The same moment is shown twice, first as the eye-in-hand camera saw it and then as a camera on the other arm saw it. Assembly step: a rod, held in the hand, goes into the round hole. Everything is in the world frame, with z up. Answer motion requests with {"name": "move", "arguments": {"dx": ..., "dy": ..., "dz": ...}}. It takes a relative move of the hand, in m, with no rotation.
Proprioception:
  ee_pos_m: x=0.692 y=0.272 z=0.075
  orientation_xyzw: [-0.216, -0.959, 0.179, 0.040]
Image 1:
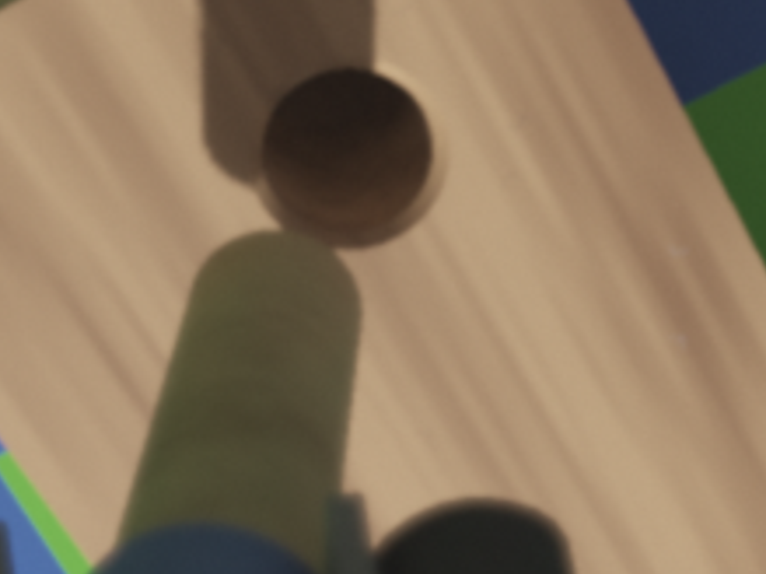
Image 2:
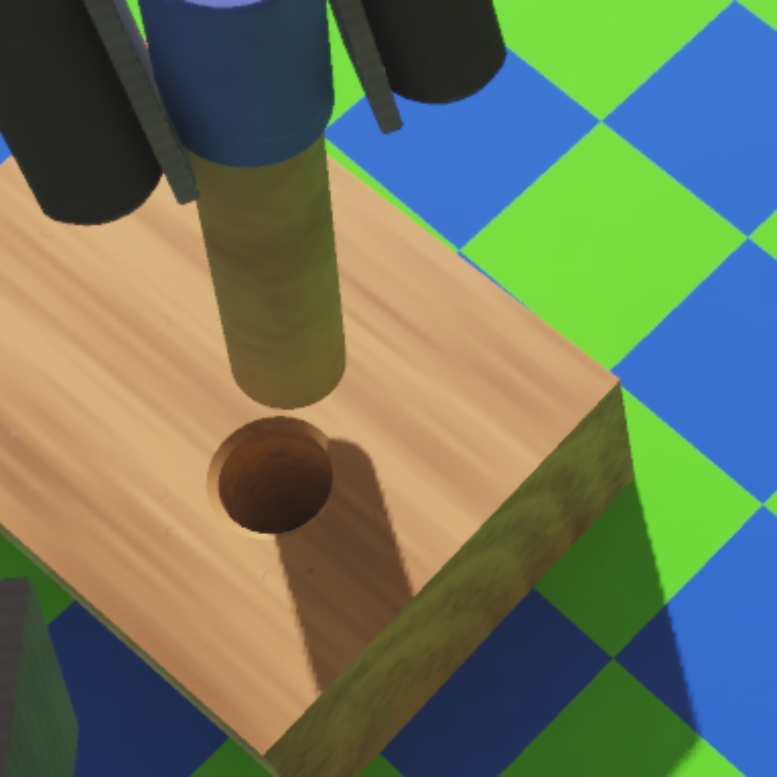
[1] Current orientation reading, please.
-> [-0.216, -0.959, 0.179, 0.040]
